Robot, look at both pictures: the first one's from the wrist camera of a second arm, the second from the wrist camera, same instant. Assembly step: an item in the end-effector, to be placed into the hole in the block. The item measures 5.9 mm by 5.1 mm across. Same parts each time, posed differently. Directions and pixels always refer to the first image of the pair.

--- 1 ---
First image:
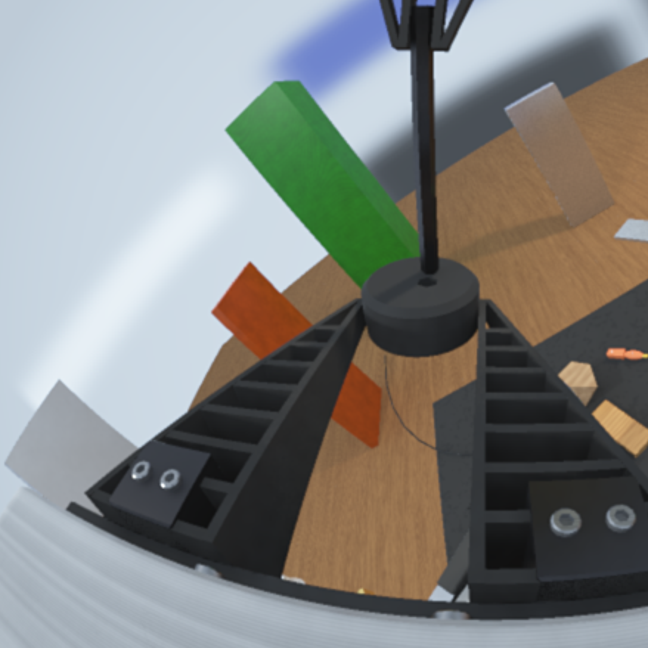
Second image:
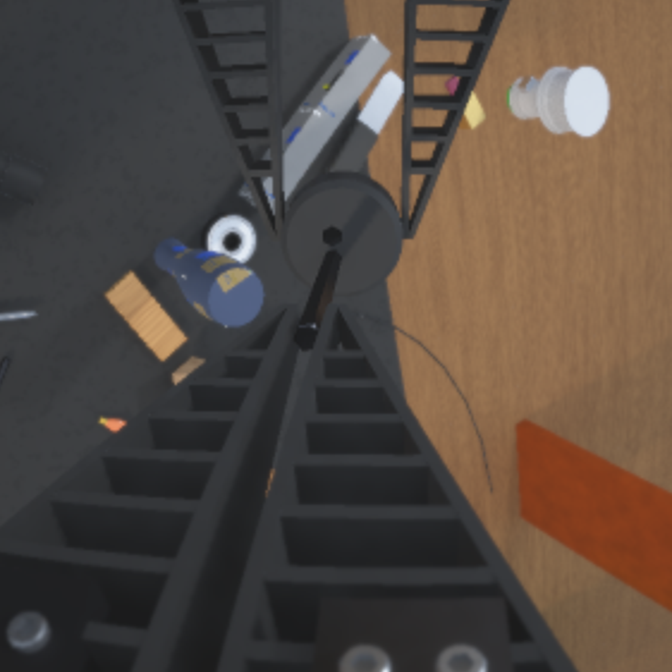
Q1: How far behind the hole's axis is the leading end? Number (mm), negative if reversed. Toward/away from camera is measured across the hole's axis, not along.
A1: +7
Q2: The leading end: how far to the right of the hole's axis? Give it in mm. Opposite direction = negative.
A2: +1
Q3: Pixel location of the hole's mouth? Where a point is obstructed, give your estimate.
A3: (427, 282)
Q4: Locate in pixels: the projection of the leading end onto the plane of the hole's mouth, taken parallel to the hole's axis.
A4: (430, 271)

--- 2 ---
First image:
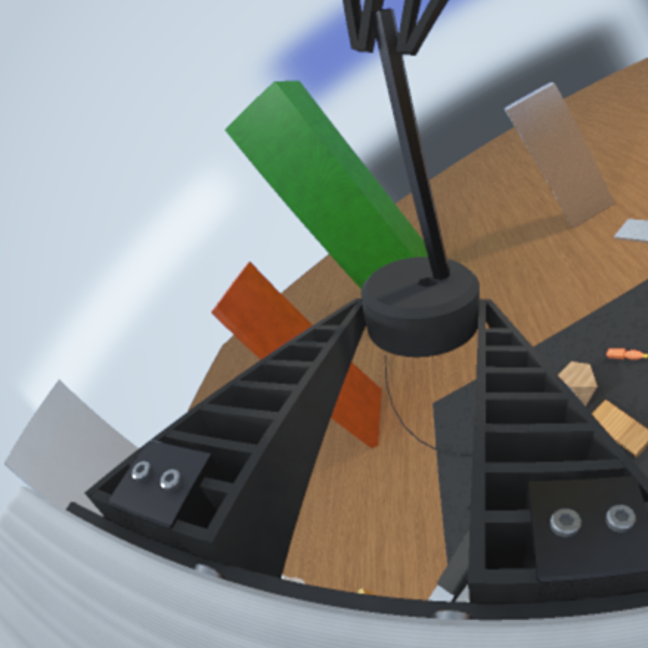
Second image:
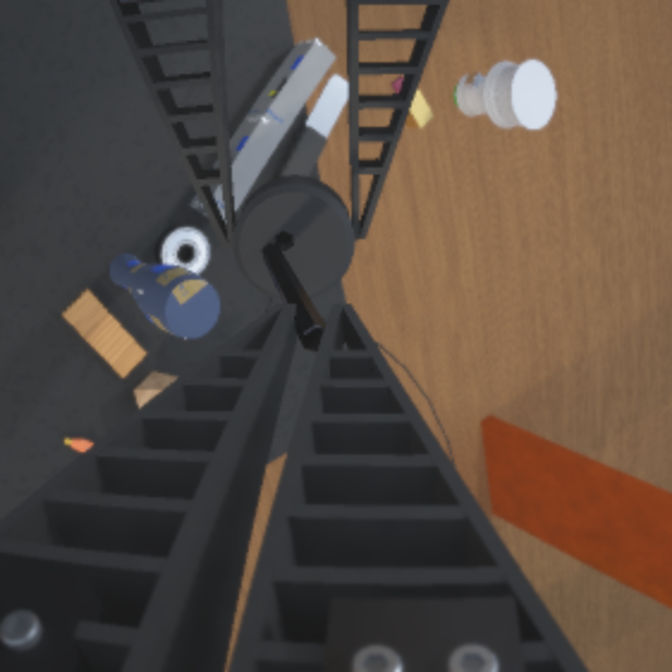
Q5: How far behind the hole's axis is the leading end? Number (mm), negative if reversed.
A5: +2
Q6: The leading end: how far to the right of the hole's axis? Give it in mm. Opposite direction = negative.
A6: +5
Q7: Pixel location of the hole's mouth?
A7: (427, 282)
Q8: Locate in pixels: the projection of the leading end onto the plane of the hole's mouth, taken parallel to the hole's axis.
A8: (442, 277)

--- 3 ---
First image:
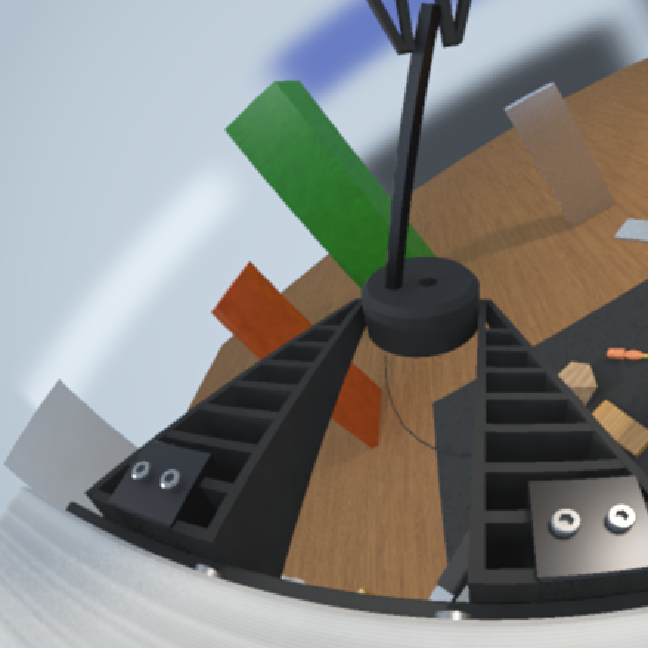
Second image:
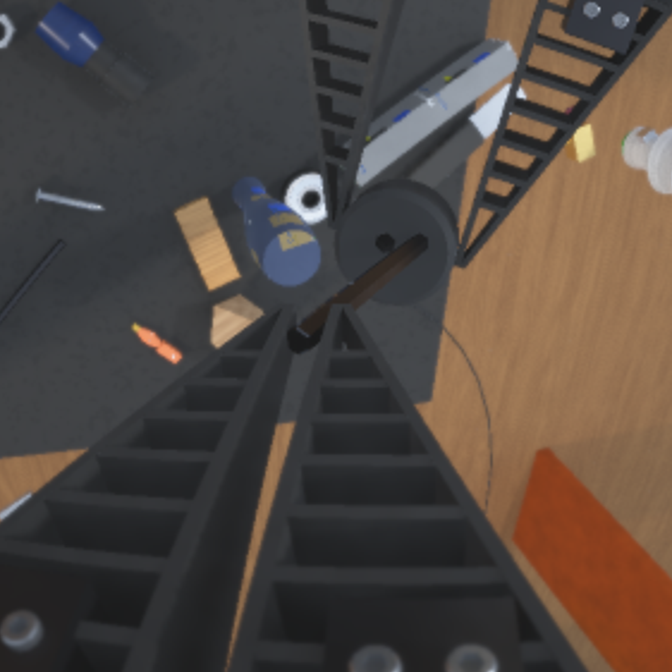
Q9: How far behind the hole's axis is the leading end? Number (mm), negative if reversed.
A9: -2
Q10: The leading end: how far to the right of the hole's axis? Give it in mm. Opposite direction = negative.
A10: -11
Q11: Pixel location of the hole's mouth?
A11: (427, 282)
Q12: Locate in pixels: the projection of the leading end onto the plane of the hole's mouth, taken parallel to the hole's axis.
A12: (393, 287)

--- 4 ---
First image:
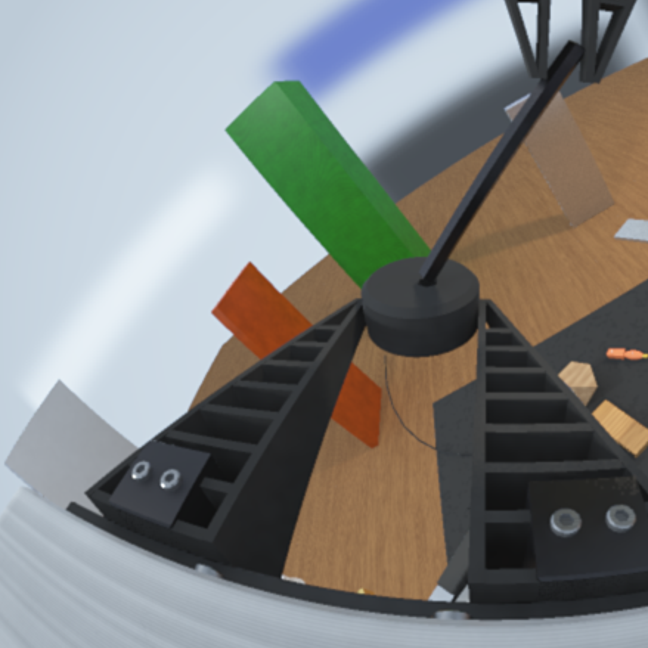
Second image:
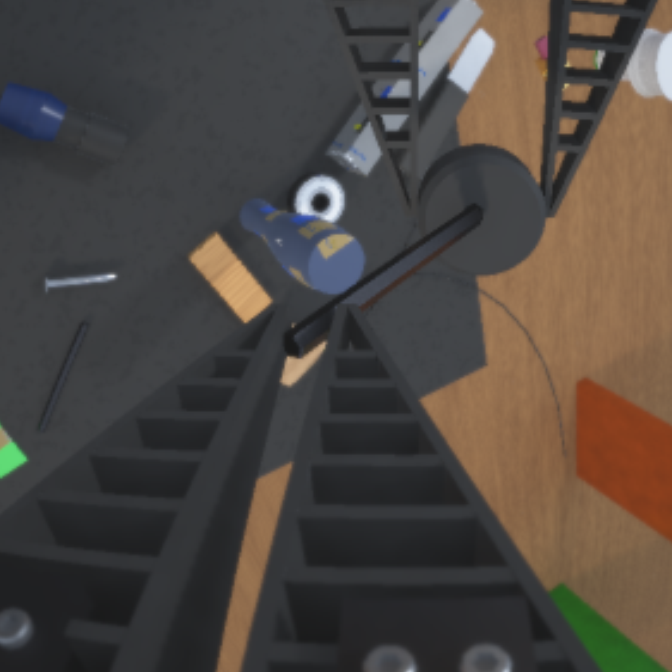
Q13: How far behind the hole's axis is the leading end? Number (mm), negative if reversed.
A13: 0
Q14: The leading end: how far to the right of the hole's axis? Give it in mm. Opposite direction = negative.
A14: 0
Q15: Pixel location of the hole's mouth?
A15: (427, 282)
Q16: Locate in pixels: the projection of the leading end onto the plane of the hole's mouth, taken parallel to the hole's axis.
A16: (427, 282)
